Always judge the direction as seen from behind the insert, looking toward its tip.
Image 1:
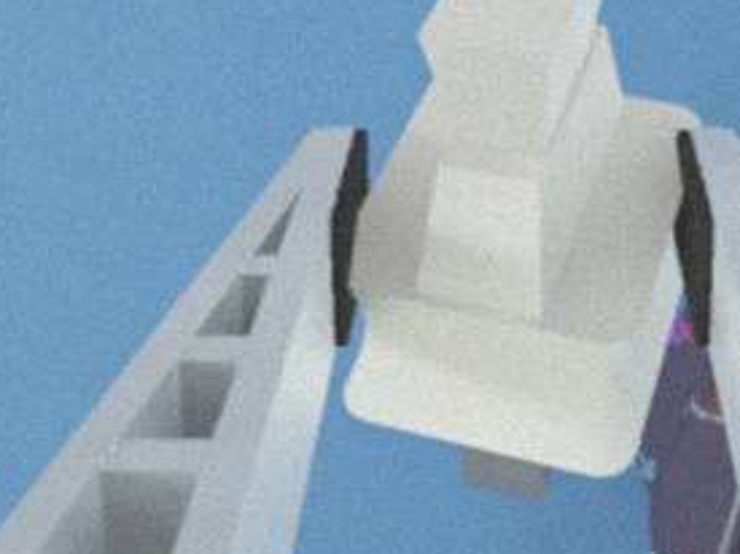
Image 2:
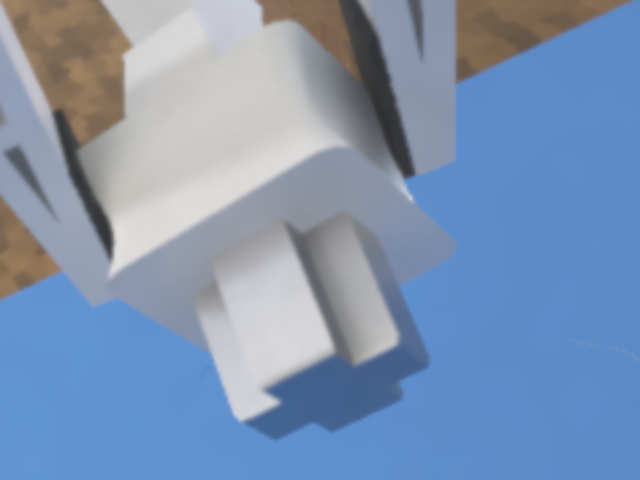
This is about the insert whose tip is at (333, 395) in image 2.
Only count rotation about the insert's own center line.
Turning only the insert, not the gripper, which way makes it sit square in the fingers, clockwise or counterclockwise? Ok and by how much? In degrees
16 degrees counterclockwise
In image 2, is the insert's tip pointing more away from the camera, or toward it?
toward
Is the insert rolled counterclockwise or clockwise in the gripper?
clockwise
